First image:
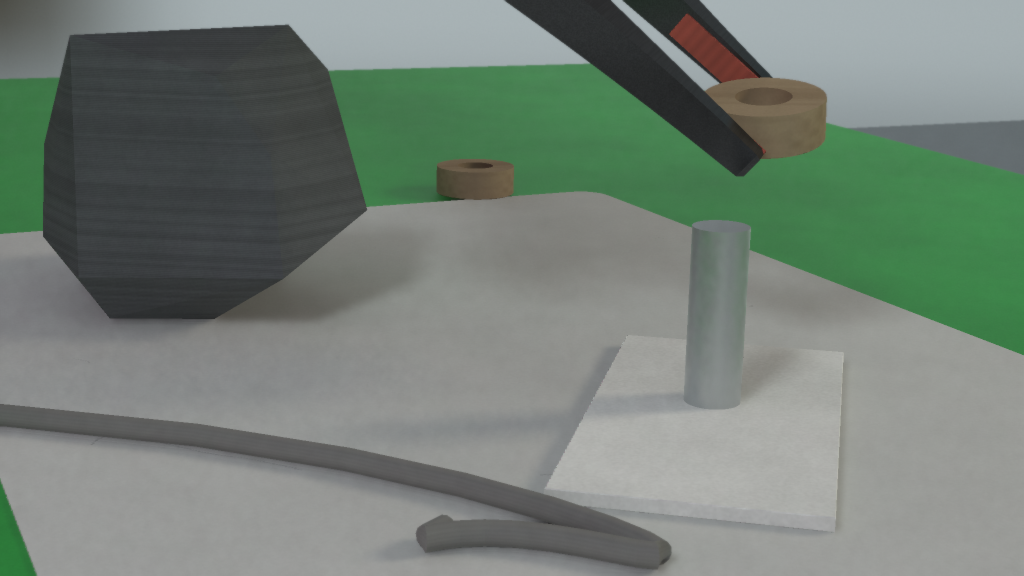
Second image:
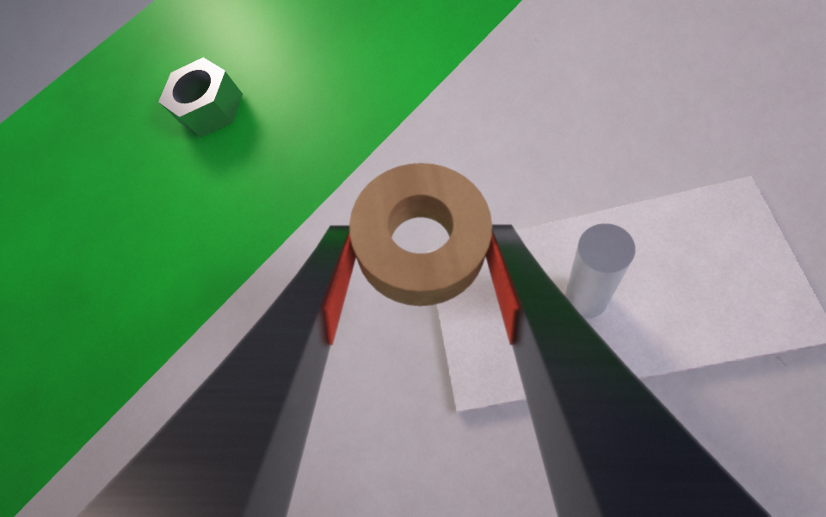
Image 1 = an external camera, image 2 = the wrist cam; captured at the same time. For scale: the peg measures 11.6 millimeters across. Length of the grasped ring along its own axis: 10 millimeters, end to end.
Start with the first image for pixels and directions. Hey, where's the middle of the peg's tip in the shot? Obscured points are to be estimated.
(721, 226)
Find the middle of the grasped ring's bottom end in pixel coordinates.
(762, 137)
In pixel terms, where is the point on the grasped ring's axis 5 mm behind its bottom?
(763, 116)
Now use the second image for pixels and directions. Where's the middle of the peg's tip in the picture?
(606, 247)
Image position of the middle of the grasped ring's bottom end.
(420, 244)
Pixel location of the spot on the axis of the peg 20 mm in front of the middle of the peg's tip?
(624, 202)
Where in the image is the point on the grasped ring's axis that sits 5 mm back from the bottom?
(420, 233)
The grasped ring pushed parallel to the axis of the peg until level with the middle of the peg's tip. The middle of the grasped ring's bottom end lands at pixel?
(430, 265)
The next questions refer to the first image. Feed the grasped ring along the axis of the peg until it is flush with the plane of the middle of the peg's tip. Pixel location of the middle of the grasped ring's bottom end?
(759, 192)
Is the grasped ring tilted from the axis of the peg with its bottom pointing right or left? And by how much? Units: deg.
right, 2.5°
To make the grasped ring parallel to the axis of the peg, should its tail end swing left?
no
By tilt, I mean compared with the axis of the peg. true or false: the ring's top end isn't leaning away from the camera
true
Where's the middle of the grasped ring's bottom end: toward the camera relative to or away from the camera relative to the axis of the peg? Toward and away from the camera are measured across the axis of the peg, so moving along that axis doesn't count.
away
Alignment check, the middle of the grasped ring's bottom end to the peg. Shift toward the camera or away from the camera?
toward
